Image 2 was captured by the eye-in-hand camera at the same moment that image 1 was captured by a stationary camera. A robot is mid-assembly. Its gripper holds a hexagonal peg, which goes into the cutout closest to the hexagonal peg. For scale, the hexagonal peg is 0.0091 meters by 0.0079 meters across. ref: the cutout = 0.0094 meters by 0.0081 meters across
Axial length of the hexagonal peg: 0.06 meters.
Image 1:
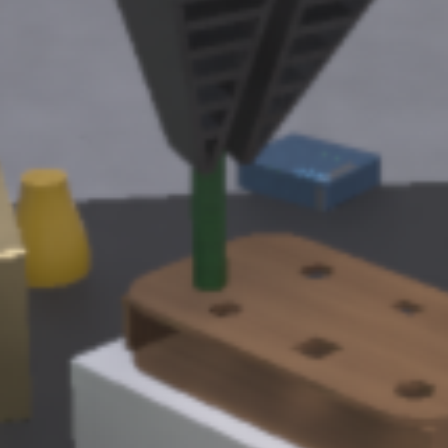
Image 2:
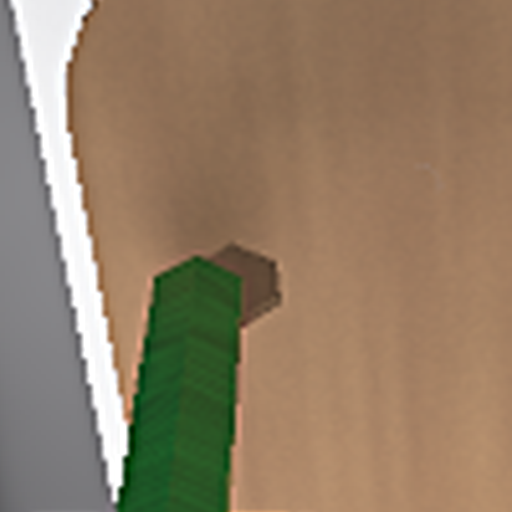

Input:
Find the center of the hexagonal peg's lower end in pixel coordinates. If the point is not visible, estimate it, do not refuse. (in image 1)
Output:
(210, 286)

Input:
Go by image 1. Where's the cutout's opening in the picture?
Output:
(226, 309)

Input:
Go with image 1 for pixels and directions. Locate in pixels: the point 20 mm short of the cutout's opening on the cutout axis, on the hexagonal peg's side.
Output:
(224, 237)

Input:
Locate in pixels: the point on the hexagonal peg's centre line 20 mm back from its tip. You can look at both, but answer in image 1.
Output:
(208, 213)

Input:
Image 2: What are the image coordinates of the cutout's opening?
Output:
(236, 286)

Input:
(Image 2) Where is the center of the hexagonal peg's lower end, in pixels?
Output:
(198, 299)

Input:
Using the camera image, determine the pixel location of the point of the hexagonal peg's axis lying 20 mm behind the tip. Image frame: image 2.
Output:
(184, 425)

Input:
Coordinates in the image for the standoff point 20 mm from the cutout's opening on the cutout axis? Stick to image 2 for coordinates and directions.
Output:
(226, 403)

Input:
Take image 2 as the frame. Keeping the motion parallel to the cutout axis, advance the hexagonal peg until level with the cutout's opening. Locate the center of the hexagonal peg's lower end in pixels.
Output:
(203, 263)

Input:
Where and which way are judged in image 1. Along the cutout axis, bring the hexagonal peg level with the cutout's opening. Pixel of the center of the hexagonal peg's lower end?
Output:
(211, 309)

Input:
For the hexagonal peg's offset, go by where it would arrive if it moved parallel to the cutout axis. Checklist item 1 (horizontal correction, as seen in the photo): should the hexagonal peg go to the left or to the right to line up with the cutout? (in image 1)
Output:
Right

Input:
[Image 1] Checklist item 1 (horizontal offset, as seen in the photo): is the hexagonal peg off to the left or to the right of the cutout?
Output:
Left
